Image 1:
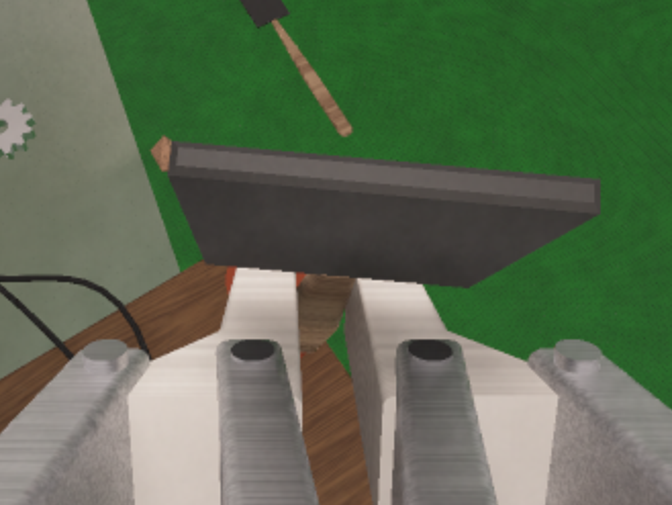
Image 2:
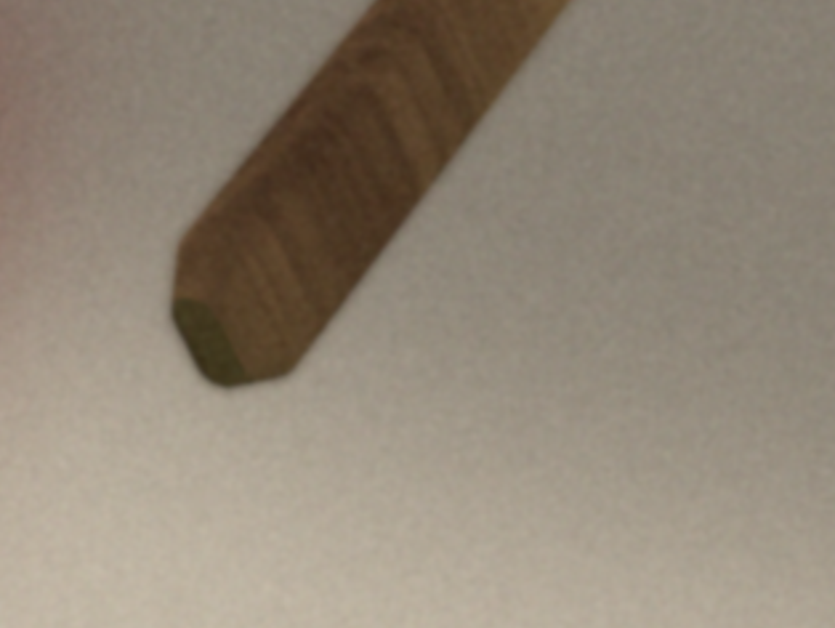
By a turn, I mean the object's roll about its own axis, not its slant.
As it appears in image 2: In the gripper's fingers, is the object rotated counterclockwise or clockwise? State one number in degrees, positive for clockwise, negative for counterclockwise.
-5

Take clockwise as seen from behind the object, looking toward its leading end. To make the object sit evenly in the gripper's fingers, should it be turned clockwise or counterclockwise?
Counterclockwise

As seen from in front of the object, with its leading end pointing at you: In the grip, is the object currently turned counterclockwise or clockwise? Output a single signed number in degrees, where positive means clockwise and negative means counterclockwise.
-5
